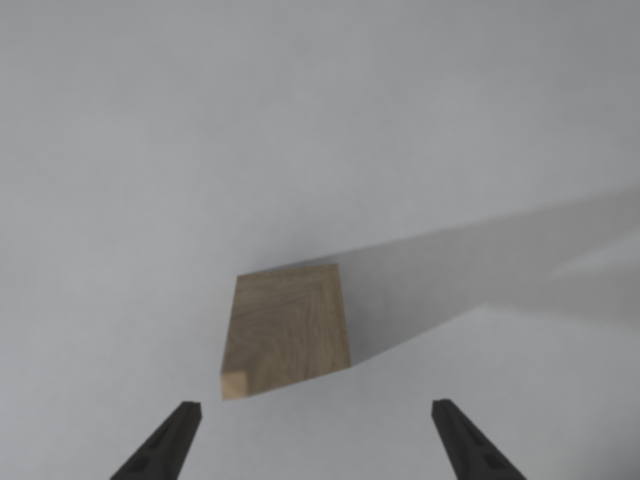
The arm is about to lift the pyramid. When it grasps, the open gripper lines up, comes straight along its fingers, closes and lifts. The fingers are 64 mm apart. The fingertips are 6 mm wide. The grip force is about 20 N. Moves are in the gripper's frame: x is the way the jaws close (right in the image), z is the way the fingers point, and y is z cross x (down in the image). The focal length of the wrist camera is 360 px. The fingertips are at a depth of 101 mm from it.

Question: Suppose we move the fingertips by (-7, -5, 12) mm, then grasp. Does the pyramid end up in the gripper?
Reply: Yes
